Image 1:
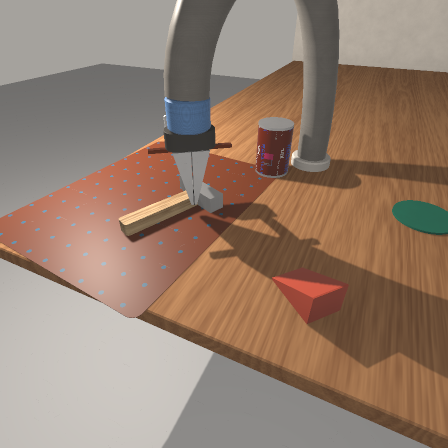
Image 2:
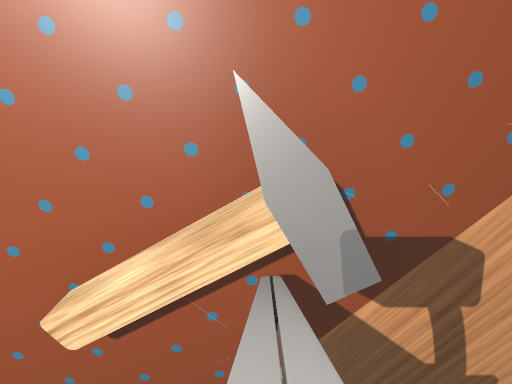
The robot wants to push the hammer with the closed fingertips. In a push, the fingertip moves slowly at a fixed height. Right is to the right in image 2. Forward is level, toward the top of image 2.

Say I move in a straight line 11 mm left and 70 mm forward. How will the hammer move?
It slides, and turns clockwise by about 55° (seen from above).

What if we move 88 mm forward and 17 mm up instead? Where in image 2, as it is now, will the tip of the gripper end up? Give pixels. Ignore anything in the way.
[279, 111]
